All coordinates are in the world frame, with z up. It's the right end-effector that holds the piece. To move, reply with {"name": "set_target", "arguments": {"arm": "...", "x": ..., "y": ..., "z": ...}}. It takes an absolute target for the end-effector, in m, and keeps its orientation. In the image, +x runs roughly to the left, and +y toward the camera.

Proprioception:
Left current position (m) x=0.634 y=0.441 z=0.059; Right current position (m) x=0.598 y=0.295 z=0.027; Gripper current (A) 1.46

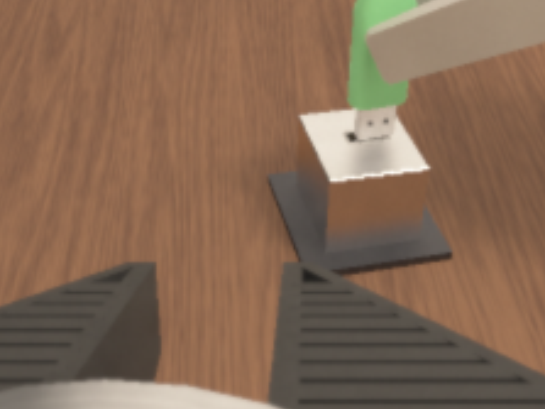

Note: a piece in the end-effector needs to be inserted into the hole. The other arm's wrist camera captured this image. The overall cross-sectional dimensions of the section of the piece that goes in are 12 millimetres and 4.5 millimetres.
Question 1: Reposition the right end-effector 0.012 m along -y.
{"name": "set_target", "arguments": {"arm": "right", "x": 0.598, "y": 0.283, "z": 0.027}}
